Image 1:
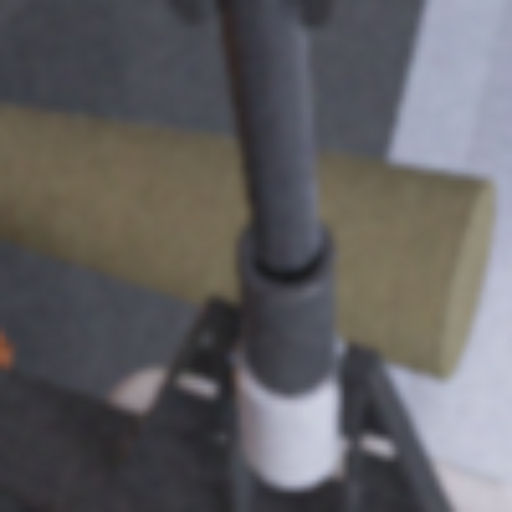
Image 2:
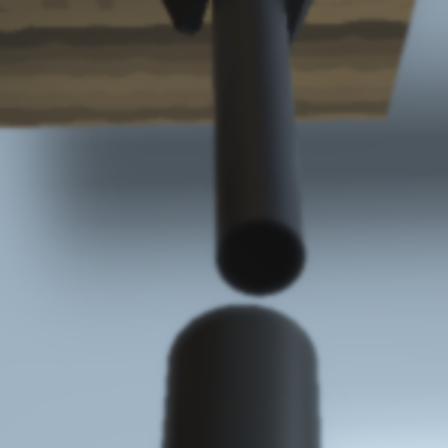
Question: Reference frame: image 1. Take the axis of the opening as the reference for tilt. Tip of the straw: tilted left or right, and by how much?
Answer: Right by 2°

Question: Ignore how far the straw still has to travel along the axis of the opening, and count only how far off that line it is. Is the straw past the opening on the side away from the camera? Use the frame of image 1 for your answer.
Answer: No

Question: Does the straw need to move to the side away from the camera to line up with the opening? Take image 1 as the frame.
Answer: Yes

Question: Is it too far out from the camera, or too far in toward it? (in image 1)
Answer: Too far in toward the camera, 3.6 mm.
